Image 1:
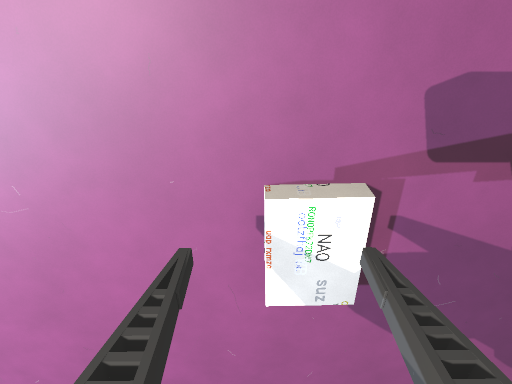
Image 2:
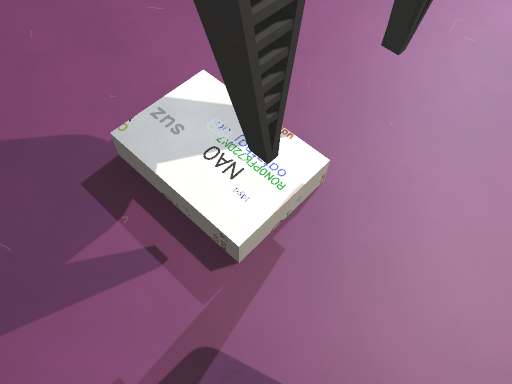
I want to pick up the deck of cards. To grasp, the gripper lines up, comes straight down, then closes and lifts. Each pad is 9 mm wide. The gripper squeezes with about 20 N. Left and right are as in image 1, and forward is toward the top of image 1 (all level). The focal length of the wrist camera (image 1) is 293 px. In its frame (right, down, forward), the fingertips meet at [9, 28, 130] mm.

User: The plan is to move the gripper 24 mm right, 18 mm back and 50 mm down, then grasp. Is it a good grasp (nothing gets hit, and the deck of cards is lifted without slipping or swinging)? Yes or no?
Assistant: Yes

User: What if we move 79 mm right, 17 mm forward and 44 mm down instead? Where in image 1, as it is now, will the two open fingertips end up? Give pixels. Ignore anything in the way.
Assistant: [347, 178] and [482, 177]

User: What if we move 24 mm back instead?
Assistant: [197, 293] and [352, 293]

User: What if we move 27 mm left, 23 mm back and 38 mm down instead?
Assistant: [163, 242] and [289, 242]

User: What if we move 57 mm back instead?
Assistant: [203, 337] and [343, 336]

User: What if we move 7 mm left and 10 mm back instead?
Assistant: [179, 272] and [342, 272]

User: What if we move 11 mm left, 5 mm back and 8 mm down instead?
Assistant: [172, 253] and [330, 253]

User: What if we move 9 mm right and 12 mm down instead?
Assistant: [216, 239] and [372, 238]

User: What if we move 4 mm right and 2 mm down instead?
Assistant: [201, 252] and [367, 252]
